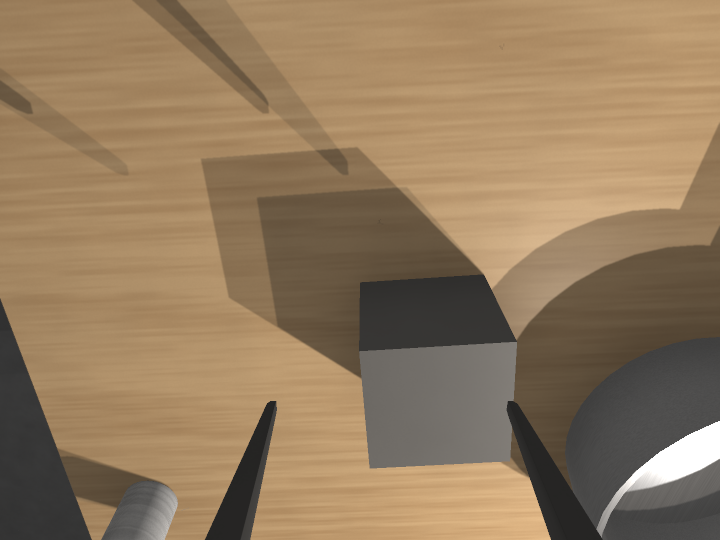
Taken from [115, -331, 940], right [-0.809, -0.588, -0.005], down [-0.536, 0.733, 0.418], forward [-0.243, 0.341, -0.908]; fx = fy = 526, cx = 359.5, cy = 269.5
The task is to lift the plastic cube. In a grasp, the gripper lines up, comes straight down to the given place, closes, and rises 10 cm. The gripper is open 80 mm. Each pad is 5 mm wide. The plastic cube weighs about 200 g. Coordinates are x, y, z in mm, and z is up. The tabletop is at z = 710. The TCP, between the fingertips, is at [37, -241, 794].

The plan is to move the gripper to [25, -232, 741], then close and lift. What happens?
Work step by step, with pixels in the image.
Open fingertips: [305, 354] and [483, 354]
Their height above the table: 31 mm
Way in: a finger hits the plastic cube at [498, 398].
Answer: A finger hits the plastic cube on the way in.

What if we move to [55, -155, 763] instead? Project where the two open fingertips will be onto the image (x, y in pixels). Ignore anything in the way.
[149, 463] and [327, 463]
